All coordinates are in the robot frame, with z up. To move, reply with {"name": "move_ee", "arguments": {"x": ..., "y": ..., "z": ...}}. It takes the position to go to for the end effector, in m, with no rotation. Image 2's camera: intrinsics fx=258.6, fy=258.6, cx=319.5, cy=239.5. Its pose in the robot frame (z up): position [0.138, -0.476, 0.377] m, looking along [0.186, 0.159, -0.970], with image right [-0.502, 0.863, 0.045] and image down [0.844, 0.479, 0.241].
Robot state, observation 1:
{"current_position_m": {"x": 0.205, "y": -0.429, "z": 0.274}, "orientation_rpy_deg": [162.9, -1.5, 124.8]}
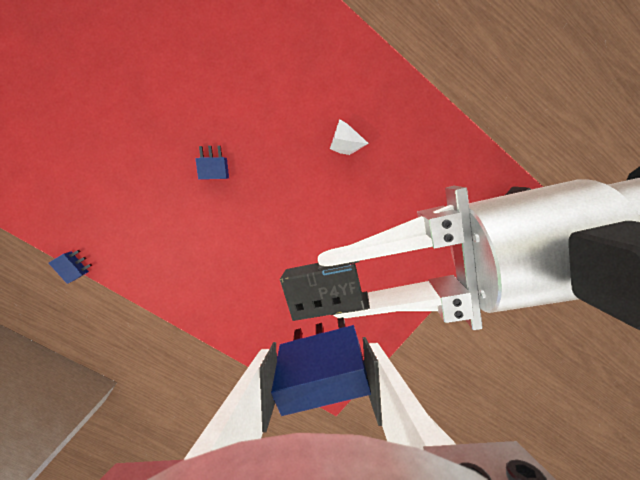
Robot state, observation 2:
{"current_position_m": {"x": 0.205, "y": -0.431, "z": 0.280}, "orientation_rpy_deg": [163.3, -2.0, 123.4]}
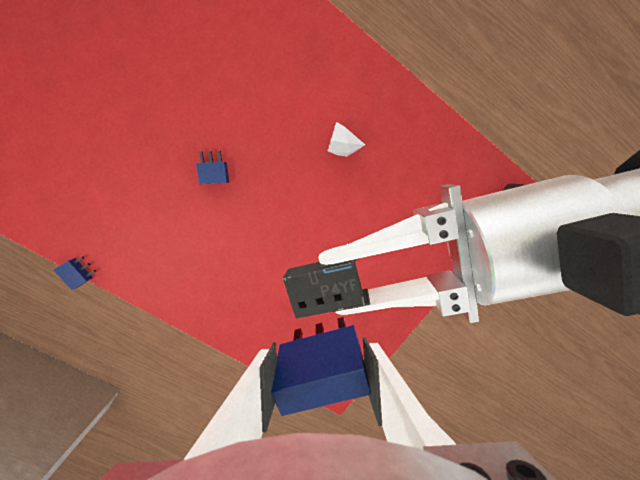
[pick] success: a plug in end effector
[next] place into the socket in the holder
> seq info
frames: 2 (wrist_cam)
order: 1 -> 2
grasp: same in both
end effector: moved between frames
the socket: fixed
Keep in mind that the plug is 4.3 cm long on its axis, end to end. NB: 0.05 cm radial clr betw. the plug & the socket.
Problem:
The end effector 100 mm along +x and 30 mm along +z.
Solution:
{"name": "move_ee", "arguments": {"x": 0.305, "y": -0.431, "z": 0.310}}
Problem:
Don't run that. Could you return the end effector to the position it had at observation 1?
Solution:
{"name": "move_ee", "arguments": {"x": 0.205, "y": -0.429, "z": 0.274}}
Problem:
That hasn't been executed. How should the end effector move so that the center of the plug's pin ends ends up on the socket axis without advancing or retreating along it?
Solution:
{"name": "move_ee", "arguments": {"x": 0.207, "y": -0.433, "z": 0.280}}
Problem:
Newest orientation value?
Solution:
[163.3, -2.0, 123.4]
